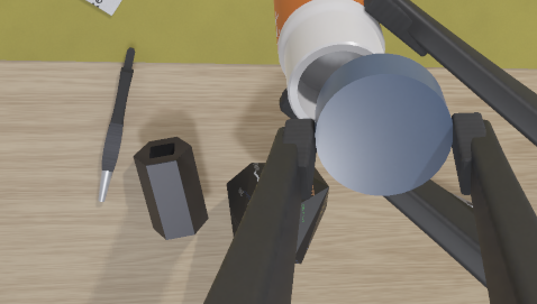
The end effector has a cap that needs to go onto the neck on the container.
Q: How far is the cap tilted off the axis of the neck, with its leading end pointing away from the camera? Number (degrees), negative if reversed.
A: 5
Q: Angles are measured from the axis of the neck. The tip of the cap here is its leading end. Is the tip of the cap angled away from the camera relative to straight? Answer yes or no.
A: yes
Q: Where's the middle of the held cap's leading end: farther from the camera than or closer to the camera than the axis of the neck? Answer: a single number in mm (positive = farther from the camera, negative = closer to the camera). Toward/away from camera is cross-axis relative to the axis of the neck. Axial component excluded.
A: 2.3
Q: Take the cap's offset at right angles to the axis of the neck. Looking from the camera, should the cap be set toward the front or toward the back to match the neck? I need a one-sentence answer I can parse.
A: It should be set toward the front.
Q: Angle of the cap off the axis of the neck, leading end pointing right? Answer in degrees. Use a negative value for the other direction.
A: 3
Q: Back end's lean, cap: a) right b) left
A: b
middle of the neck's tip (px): [340, 90]
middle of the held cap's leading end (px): [380, 113]
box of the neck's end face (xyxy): [289, 44, 390, 133]
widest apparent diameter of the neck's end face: 102 px
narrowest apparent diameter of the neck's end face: 88 px
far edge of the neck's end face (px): [352, 131]
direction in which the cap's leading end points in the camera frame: [-0.02, -0.46, 0.89]
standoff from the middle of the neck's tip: 11.7 mm
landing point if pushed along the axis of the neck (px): [373, 90]
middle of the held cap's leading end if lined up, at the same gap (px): [345, 113]
